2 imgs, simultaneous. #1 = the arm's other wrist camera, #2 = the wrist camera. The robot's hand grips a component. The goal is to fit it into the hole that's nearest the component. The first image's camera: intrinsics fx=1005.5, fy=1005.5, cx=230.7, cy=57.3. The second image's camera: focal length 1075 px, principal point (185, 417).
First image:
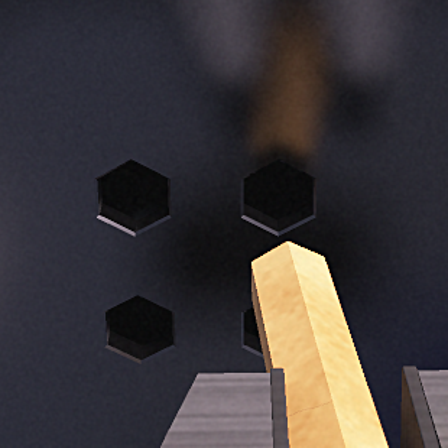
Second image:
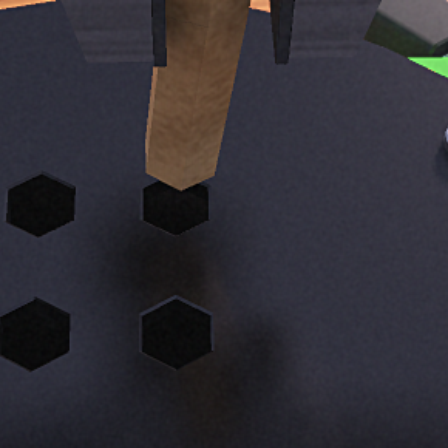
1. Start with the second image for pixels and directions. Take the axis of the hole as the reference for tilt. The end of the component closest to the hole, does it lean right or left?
It leans left.
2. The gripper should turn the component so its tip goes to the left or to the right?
So the tip goes to the right.
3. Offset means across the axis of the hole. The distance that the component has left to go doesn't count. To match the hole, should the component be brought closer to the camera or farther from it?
Farther
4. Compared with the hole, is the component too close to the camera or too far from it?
Too close
